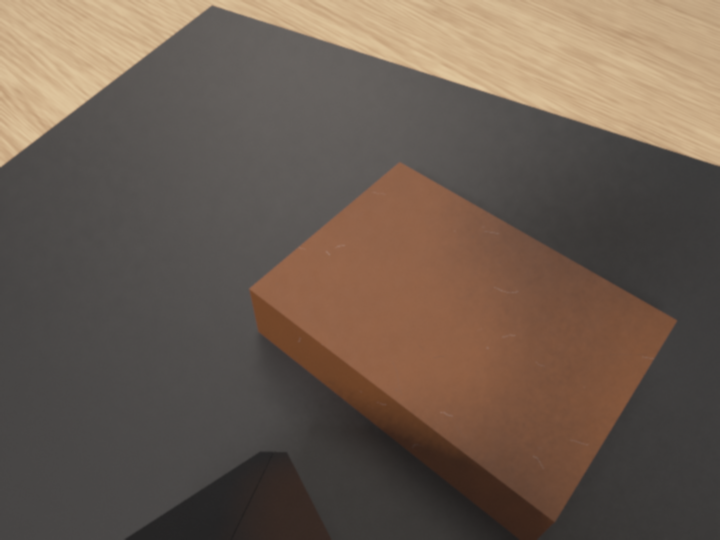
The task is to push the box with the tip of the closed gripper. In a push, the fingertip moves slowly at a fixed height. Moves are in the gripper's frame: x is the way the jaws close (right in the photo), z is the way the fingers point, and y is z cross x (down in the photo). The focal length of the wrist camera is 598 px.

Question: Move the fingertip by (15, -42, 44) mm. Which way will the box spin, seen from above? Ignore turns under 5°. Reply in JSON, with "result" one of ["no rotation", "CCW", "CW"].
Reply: {"result": "CW"}
